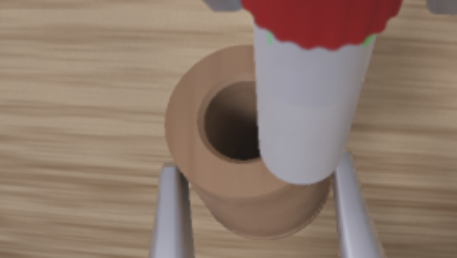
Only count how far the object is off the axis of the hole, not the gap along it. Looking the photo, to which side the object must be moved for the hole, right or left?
Left

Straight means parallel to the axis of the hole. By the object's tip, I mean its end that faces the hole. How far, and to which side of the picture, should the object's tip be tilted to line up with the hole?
5.5° to the right

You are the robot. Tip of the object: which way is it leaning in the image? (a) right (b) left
b

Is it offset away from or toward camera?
Toward
